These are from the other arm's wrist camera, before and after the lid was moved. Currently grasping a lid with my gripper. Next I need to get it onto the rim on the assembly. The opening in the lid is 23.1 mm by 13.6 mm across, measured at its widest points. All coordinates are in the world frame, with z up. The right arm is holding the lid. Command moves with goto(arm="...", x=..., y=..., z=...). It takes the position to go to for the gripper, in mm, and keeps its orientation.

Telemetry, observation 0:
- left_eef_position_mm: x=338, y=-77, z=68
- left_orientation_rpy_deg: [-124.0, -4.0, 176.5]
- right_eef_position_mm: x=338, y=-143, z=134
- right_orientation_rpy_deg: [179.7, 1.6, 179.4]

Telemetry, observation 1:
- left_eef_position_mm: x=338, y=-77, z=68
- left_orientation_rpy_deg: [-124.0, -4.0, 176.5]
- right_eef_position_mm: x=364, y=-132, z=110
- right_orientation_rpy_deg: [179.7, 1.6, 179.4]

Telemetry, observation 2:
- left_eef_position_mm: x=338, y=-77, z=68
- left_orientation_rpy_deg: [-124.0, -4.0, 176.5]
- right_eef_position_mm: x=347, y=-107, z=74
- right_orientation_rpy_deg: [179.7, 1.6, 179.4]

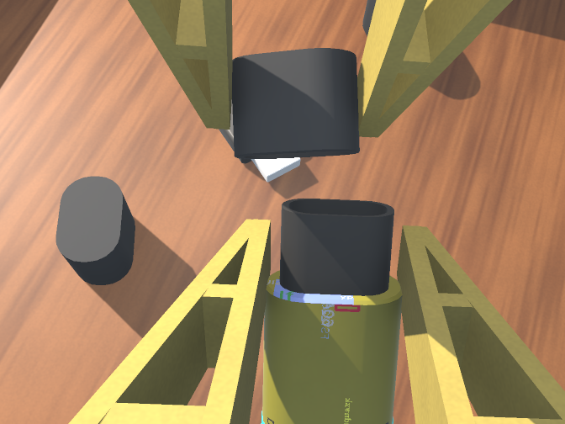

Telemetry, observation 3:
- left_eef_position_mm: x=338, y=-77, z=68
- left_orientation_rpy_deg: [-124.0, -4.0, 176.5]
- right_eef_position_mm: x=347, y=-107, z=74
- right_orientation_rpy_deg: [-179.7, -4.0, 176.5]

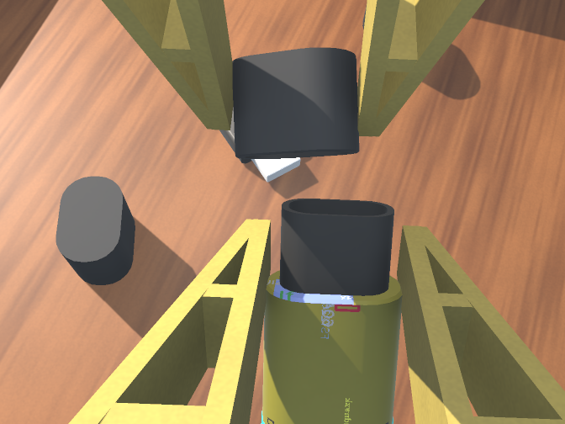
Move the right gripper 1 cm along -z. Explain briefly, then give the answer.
Now at x=347, y=-107, z=74
Move by x=0, y=0, z=-10
x: 347 + 0 = 347
y: -107 + 0 = -107
z: 74 - 10 = 64
Answer: goto(arm="right", x=347, y=-107, z=64)
